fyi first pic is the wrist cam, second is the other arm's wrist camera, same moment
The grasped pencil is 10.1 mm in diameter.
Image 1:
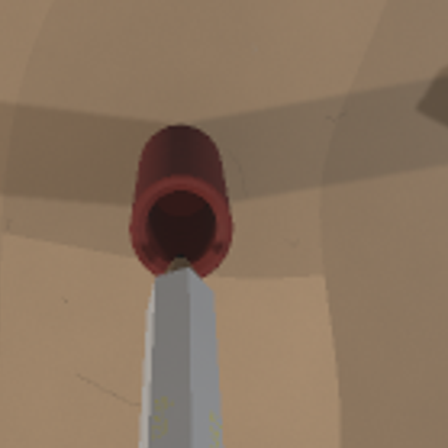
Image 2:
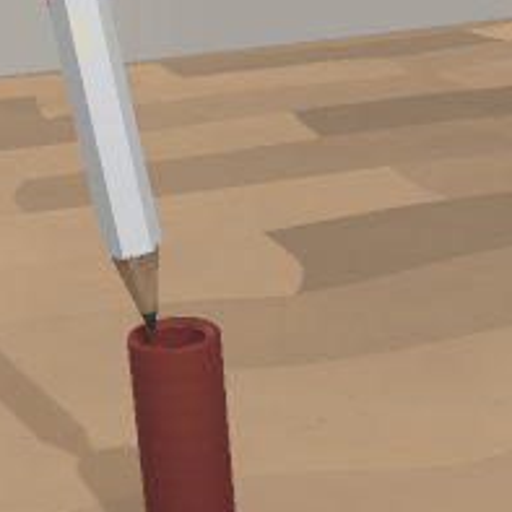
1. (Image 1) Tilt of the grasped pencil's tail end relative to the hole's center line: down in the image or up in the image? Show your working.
Leading end at (180, 256)
50 mm back along its center line: (180, 428)
If it were straight, that would be at (181, 370)
The difference has a component of 59.5 px down in the image
At about 8.95 px/mm, that's 59.5 / 8.95 = 6.6 mm
Its tail end leans asin(6.6 / 50) = 8° that way, so its leading end points up in the image
So: Down

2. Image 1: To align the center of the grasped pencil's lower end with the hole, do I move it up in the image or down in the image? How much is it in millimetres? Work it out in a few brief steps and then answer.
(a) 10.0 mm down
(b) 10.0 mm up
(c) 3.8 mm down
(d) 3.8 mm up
Leading end at (180, 256), hole at (181, 229)
Gap along the axis ≈ 1.3 mm
Pushed straight in, it lands at (180, 254)
Its miss has a component of 24.7 px down in the image
Scale that way ≈ 6.55 px/mm
Offset = 24.7 / 6.55 = 3.8 mm
So: d
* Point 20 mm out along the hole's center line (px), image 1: (181, 264)
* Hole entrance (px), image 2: (173, 332)
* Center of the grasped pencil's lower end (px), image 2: (153, 330)
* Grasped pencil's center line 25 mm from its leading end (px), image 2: (122, 198)
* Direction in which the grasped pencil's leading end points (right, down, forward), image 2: [0.19, 0.96, 0.19]
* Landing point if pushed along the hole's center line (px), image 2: (153, 337)

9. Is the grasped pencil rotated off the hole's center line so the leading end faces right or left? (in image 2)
Right

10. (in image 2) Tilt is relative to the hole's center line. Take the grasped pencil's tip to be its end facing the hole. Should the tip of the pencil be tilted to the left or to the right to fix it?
The tip should be tilted to the left.
